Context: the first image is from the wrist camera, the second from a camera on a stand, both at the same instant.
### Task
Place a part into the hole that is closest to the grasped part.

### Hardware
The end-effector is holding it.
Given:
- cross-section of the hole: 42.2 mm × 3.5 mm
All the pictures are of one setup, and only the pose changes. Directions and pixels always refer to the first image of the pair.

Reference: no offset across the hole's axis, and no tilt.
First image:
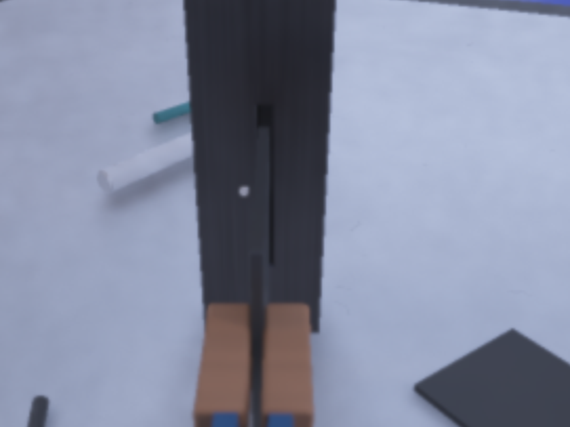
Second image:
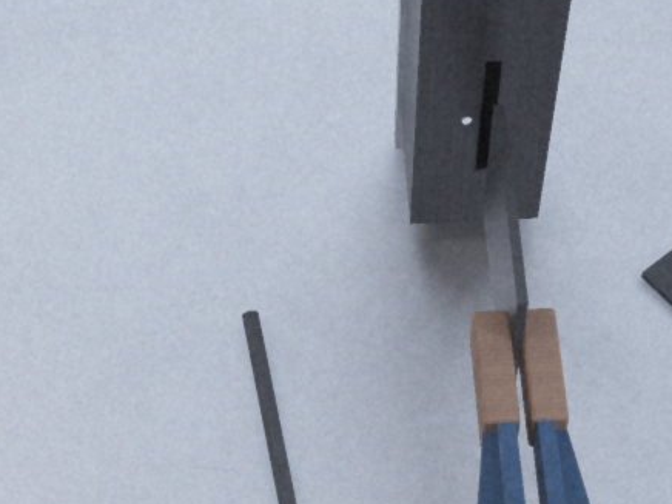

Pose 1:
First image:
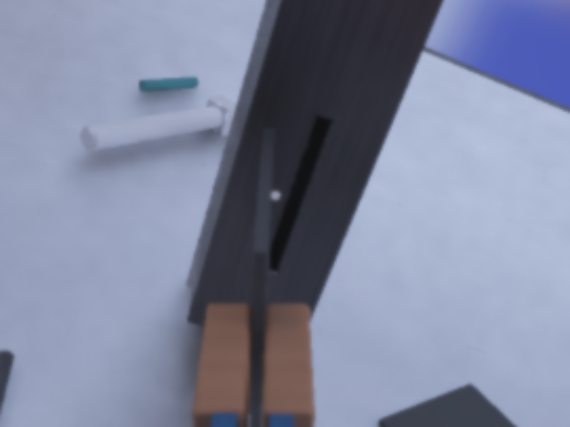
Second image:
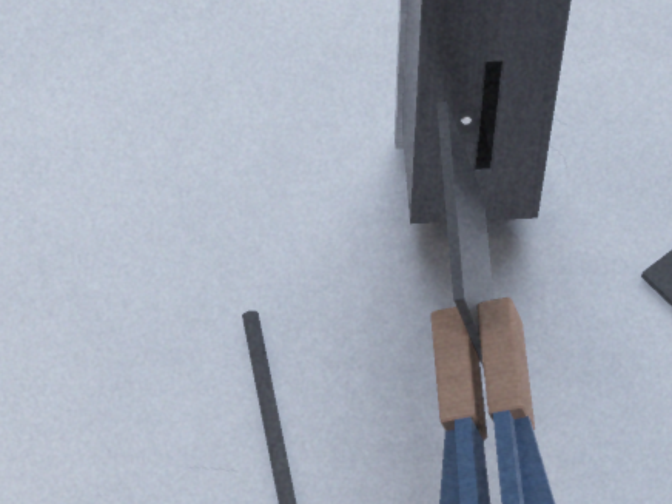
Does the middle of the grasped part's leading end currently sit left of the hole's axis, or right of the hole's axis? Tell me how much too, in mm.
Left, 6.9 mm
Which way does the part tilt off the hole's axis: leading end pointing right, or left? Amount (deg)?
Right, 0.6 degrees
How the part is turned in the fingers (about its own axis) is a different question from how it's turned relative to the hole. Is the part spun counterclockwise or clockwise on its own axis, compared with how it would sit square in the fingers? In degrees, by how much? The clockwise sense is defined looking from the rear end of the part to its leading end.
Clockwise, 1.8 degrees
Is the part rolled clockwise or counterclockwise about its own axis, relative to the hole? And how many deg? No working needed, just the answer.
Counterclockwise, 14.6 degrees
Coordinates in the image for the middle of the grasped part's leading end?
(266, 213)
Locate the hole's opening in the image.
(295, 200)
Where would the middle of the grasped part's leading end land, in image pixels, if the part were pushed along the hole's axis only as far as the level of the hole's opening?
(266, 197)
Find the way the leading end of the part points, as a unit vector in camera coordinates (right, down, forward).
[0.00, -0.55, 0.84]

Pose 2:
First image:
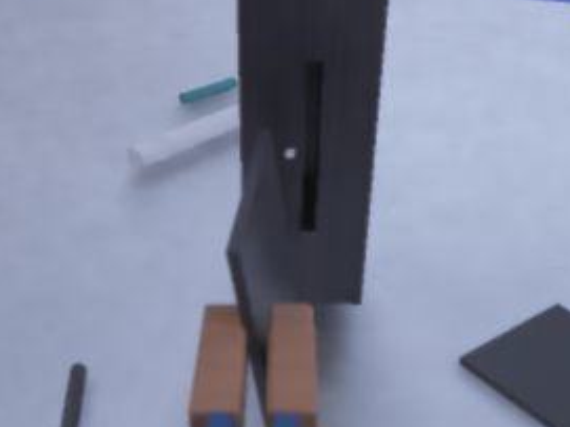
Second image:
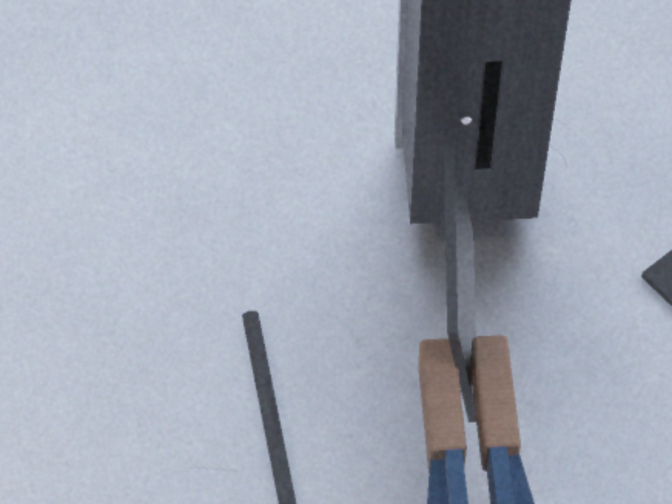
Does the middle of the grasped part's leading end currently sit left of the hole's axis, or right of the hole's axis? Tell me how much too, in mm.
Left, 7.5 mm
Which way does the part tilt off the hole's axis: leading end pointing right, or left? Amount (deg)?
Right, 3.8 degrees
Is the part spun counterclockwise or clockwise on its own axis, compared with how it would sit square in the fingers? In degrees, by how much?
Counterclockwise, 9.0 degrees
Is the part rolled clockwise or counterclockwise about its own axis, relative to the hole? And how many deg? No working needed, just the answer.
Counterclockwise, 9.0 degrees
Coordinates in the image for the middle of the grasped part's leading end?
(279, 213)
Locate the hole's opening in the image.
(311, 153)
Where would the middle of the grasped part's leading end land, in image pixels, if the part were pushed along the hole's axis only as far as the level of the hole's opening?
(280, 190)
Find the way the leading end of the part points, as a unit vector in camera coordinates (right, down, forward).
[0.07, -0.55, 0.83]

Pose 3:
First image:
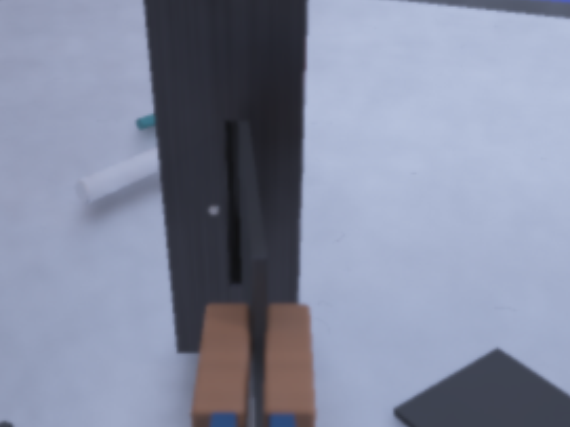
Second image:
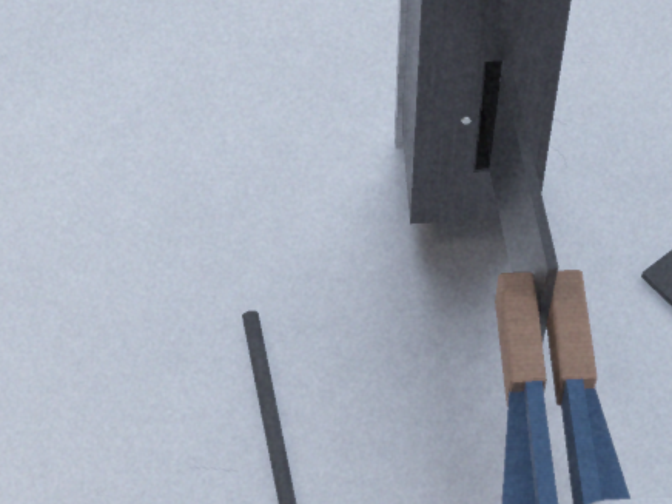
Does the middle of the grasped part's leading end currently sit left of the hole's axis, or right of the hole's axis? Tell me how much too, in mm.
Right, 1.9 mm
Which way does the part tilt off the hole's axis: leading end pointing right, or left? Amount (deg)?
Left, 5.7 degrees
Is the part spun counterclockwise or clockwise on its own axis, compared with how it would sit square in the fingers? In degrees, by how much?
Clockwise, 0.1 degrees
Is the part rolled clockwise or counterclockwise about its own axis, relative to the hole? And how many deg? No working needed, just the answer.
0.0 degrees
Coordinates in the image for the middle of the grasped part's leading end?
(245, 205)
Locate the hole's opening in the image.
(235, 210)
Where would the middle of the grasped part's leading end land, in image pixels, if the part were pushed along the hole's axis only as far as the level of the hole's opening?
(245, 200)
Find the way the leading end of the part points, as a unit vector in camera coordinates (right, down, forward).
[-0.11, -0.59, 0.80]
